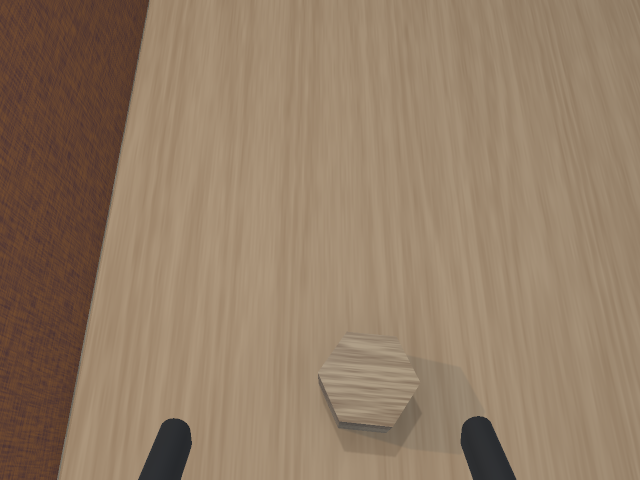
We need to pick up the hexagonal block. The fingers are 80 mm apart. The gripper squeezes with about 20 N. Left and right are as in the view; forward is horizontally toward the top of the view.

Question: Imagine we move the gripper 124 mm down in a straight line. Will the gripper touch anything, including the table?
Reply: Yes.
